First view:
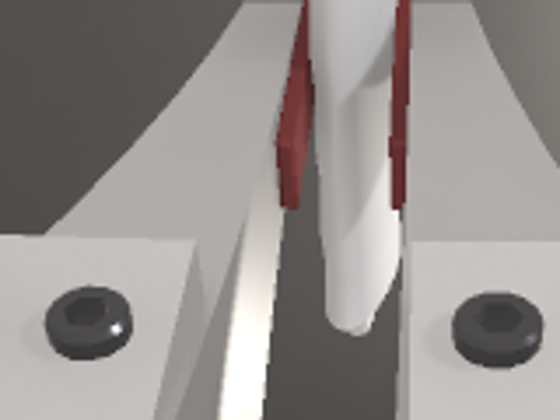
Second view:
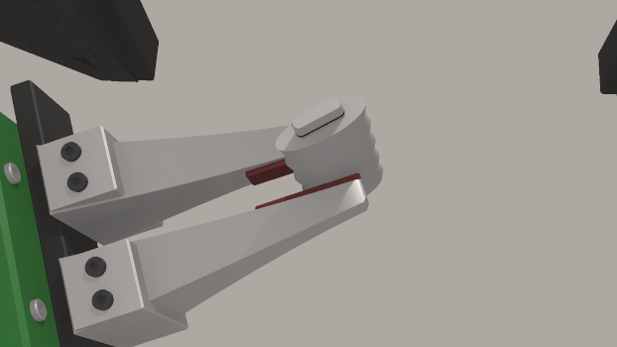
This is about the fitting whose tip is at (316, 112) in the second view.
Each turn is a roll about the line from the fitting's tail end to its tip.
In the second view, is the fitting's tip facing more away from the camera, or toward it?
toward
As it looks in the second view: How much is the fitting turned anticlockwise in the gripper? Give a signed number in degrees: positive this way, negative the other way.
10
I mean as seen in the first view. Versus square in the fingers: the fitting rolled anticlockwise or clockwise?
clockwise
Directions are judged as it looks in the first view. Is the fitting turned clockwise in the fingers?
yes
